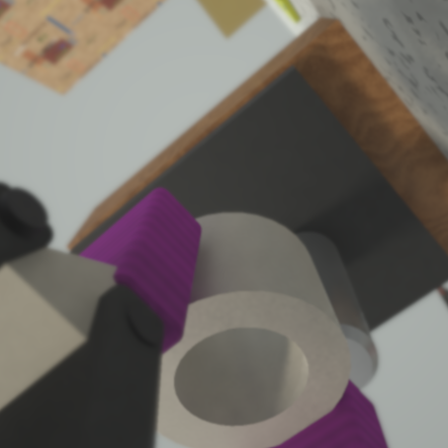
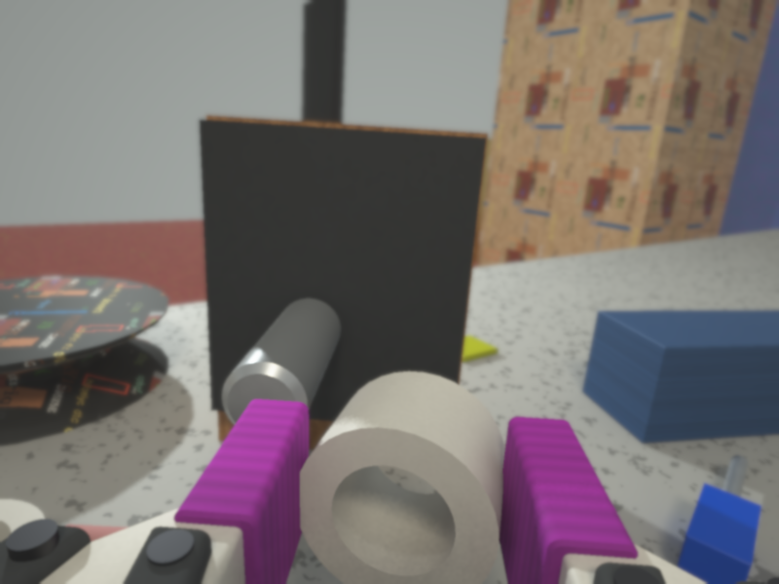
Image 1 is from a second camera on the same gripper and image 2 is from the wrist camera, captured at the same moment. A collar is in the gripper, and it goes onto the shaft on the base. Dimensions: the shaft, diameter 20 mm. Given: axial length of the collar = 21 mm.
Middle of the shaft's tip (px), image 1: (335, 367)
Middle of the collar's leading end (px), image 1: (226, 288)
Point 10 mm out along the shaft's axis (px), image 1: (344, 400)
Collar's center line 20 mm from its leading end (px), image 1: (240, 373)
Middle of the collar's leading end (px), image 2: (419, 449)
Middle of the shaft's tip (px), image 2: (261, 406)
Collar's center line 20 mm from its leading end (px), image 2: (393, 517)
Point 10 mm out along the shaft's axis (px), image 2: (247, 430)
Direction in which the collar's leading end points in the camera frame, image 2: [0.27, -0.26, 0.93]
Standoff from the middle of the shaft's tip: 12.6 mm
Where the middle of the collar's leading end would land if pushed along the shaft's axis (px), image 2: (419, 416)
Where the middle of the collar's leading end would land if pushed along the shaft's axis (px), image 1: (228, 257)
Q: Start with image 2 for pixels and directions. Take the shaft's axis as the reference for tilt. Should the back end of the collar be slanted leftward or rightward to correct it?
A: It should be slanted rightward.
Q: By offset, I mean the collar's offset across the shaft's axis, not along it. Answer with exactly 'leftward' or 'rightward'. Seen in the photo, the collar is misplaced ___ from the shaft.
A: rightward
